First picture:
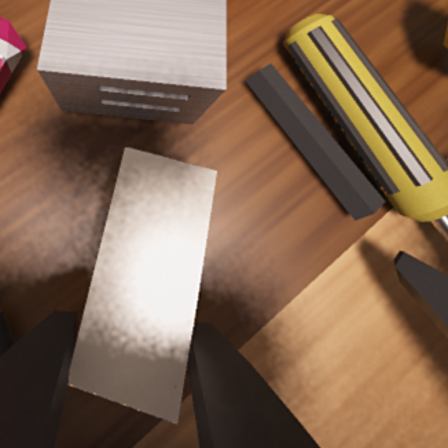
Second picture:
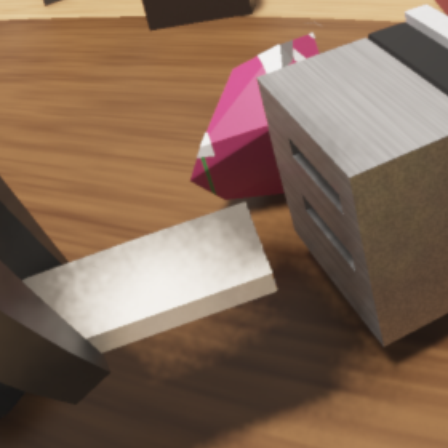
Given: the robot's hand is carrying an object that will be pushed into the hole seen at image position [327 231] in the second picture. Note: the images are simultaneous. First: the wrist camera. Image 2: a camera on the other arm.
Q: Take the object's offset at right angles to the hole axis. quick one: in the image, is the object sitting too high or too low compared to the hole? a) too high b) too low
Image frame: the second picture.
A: a

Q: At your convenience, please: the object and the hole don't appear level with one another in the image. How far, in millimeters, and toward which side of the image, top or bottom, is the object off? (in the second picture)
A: Toward the top, 3 mm

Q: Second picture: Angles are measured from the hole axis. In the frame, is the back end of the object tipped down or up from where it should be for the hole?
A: up

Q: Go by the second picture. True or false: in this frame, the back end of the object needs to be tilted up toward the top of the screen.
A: False

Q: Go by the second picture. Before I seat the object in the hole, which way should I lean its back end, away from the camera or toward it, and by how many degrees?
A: Toward the camera, by 6.5 degrees.

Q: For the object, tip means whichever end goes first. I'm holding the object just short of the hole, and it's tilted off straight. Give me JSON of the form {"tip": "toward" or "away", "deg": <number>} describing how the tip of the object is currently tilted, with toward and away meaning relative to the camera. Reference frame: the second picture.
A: {"tip": "toward", "deg": 6.5}

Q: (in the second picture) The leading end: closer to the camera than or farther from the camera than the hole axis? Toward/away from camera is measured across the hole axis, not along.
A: closer
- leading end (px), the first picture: [169, 159]
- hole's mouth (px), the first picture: [140, 105]
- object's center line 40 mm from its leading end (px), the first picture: [130, 354]
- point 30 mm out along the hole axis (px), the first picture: [130, 220]
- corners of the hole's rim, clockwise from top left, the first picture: [100, 99], [182, 108], [179, 111], [101, 103]
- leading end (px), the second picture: [260, 243]
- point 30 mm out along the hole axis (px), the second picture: [189, 294]
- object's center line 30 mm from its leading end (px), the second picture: [103, 298]
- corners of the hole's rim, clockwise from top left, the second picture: [301, 193], [351, 254], [355, 271], [306, 210]
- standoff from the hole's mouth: 15 mm
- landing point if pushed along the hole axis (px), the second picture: [335, 209]
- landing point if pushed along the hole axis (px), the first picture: [173, 99]
